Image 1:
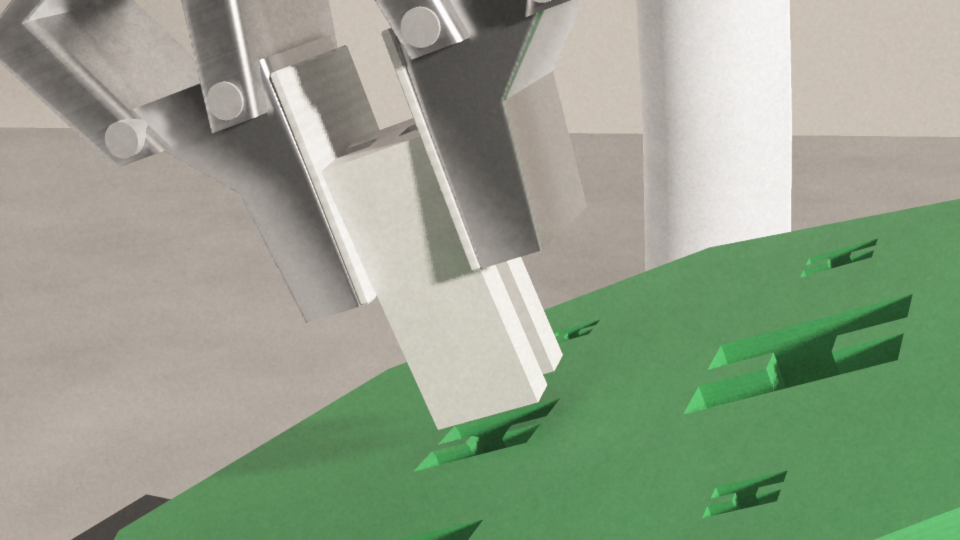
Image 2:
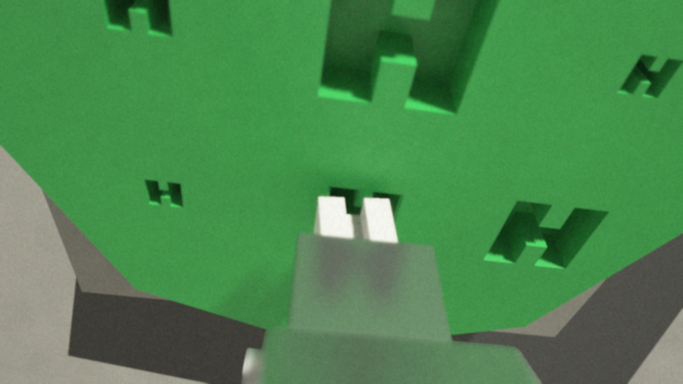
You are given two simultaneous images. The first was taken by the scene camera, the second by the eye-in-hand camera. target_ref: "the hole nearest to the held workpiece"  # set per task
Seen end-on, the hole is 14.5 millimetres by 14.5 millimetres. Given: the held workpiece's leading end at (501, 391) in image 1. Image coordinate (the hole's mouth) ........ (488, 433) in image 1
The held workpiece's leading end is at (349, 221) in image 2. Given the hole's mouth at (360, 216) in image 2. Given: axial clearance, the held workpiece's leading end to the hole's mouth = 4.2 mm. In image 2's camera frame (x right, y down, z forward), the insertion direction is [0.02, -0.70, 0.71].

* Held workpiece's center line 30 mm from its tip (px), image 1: (407, 179)
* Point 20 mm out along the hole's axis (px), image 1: (432, 288)
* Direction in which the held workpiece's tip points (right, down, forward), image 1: [0.39, 0.89, 0.25]
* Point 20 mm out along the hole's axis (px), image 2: (360, 295)
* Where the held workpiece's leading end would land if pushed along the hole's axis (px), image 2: (349, 206)
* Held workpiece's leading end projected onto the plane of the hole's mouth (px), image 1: (512, 421)
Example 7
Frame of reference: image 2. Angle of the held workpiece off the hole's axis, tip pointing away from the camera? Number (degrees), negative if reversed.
-1
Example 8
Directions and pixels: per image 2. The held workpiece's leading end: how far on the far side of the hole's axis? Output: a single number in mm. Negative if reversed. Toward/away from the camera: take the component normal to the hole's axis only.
-2.9
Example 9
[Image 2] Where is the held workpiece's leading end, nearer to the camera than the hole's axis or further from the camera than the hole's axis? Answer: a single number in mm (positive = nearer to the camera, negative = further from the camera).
2.9
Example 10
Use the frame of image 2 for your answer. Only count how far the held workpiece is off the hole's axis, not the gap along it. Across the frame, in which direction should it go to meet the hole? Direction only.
right
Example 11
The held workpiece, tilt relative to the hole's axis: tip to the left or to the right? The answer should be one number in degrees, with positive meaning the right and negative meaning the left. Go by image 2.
-6
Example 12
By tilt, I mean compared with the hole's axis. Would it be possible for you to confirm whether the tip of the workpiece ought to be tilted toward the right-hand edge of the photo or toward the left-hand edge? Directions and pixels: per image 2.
It ought to be tilted toward the right-hand edge.
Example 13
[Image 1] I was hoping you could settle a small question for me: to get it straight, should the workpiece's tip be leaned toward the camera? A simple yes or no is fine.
Yes
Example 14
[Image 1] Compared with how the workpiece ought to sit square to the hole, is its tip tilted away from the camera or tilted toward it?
Away from the camera
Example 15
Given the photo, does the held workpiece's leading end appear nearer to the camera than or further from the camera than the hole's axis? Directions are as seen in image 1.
Further
